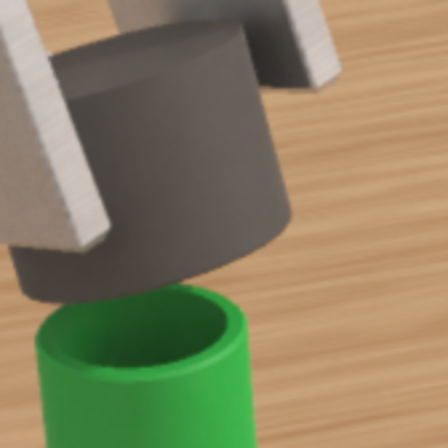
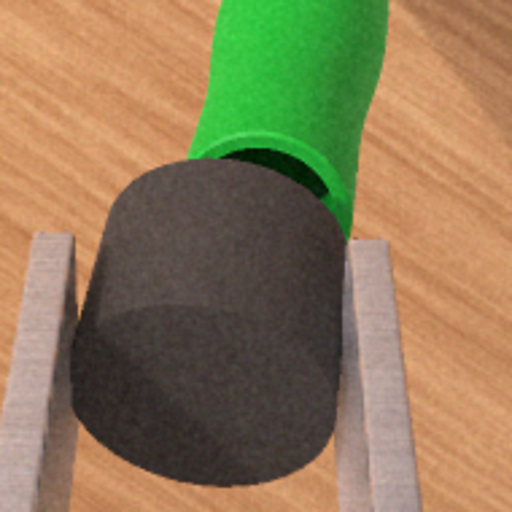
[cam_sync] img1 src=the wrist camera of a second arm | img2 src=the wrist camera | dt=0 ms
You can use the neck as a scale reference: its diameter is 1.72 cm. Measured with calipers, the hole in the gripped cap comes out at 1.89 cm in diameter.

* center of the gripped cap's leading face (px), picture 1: (157, 253)
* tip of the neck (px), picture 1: (140, 327)
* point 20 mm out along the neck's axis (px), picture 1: (119, 95)
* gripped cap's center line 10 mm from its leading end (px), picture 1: (123, 135)
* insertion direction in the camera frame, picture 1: [0.08, 0.89, 0.45]
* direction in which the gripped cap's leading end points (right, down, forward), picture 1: [0.27, 0.93, 0.26]
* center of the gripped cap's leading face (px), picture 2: (226, 246)
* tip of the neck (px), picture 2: (262, 214)
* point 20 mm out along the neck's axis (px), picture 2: (233, 349)
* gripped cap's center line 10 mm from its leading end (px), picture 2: (210, 338)
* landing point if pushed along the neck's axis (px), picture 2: (234, 214)
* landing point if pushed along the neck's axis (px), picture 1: (162, 314)

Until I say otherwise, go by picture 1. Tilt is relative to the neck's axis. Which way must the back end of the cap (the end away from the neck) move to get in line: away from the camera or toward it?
Toward it

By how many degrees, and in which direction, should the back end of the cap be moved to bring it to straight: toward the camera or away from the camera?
11°, toward the camera

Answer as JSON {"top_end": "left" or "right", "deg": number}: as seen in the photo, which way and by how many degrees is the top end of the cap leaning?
{"top_end": "left", "deg": 10}

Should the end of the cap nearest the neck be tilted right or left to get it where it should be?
left

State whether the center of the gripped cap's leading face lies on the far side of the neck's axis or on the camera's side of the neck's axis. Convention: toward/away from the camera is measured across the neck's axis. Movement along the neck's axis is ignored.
far side

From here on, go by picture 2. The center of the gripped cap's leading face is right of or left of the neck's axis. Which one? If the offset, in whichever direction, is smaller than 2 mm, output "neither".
left

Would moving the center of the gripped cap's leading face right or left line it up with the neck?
right

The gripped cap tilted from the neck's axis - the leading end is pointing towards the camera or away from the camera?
towards

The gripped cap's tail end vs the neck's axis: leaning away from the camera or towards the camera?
away
